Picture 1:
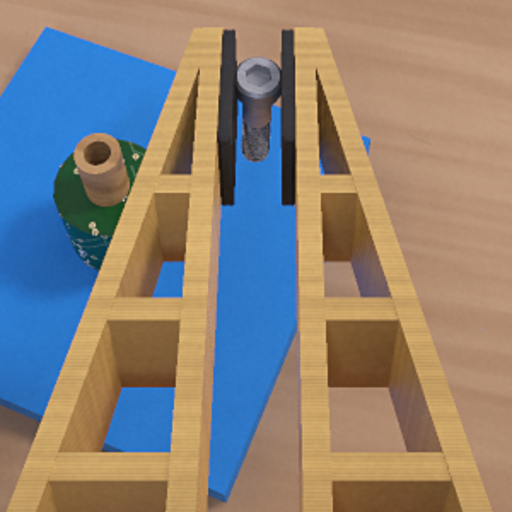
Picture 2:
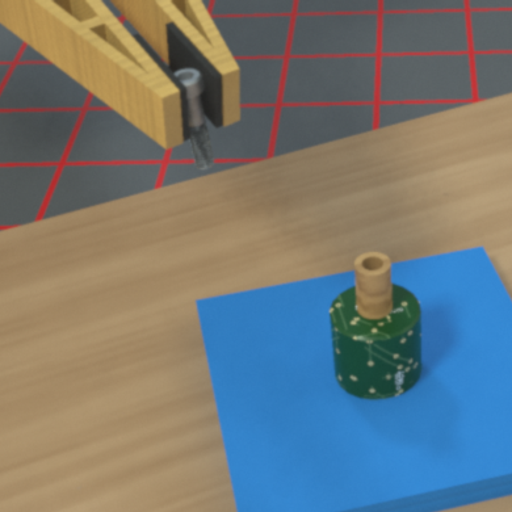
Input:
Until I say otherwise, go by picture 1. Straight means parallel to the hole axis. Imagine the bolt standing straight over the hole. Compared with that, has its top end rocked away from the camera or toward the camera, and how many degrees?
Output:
Toward the camera, 1.5 degrees.
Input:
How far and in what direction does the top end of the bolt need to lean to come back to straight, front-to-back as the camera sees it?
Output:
1.5° away from the camera
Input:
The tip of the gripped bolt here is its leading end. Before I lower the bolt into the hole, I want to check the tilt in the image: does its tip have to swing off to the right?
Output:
Yes
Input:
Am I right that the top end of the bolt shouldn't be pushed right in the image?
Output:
Yes
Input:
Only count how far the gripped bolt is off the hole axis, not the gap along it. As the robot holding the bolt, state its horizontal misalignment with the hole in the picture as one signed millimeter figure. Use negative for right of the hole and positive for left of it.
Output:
-24.5 mm
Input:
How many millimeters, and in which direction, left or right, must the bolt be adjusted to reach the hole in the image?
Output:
24.5 mm, left
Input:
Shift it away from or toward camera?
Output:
Away
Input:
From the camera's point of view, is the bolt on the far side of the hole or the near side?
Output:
The near side
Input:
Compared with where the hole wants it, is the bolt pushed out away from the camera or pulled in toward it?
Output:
Pulled in
